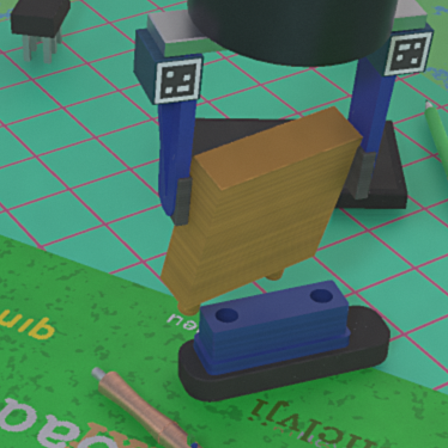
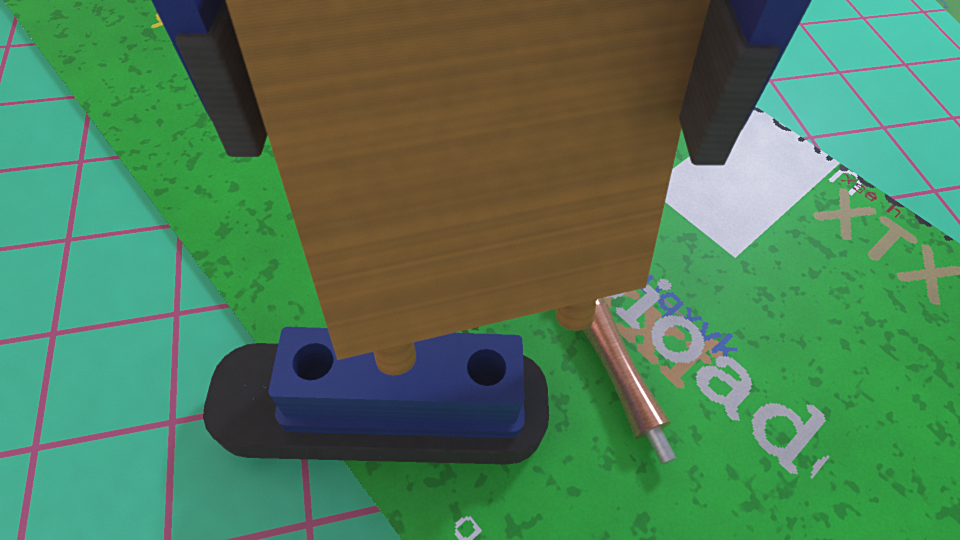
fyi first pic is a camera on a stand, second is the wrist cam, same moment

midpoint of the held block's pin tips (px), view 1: [230, 290]
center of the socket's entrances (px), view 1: [274, 305]
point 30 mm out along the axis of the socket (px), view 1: [279, 247]
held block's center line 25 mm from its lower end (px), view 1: [244, 250]
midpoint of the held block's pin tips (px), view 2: [488, 338]
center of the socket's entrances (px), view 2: [400, 364]
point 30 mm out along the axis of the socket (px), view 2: [392, 305]
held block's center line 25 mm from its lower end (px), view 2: [485, 257]
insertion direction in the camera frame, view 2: [-0.06, 0.53, 0.85]
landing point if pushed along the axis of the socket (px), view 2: [484, 362]
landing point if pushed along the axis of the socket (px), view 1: [229, 316]
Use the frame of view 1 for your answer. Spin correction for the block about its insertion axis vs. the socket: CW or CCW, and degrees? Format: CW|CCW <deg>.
CW 16.3
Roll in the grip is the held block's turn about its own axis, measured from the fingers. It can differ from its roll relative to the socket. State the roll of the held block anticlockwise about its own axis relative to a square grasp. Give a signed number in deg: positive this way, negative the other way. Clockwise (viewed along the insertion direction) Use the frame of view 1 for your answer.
16.3
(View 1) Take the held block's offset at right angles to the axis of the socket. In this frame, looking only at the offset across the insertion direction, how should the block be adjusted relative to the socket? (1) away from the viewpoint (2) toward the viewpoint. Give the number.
1
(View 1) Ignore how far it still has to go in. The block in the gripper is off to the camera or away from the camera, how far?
To the camera, 9.2 mm.
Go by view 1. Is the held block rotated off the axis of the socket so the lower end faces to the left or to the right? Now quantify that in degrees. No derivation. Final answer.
left, 10.8°
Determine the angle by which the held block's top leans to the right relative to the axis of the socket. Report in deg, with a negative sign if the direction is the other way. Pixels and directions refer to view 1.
10.8
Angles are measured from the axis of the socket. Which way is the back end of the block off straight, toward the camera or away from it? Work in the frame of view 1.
Toward the camera, by 11.8°.
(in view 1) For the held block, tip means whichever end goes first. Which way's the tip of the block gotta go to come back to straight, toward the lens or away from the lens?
Toward
